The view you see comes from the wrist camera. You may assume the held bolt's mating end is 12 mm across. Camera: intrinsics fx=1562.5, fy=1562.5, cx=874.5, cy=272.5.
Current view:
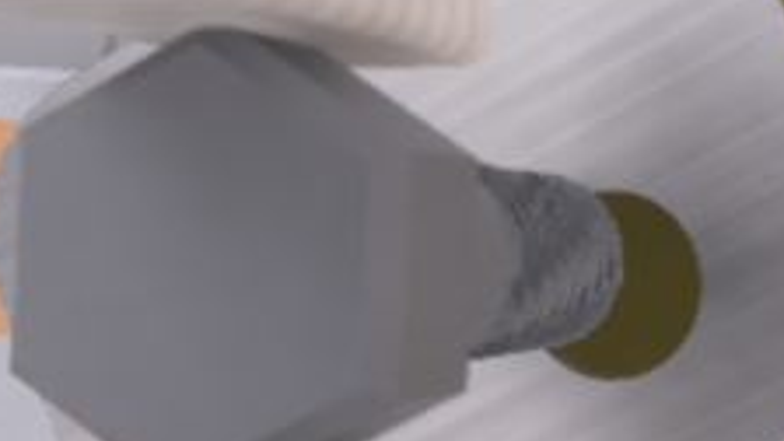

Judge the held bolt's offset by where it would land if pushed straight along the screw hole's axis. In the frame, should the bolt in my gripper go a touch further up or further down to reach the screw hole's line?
down
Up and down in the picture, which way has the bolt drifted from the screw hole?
Up
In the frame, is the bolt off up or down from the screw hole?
up
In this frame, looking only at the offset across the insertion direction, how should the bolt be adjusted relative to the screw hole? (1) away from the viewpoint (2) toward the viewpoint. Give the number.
2
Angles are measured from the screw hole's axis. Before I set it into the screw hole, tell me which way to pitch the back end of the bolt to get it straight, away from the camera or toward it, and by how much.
Away from the camera by 2°
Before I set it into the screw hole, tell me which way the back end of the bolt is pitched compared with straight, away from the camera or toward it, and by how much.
Toward the camera by 2°
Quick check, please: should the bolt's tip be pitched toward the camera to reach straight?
Yes
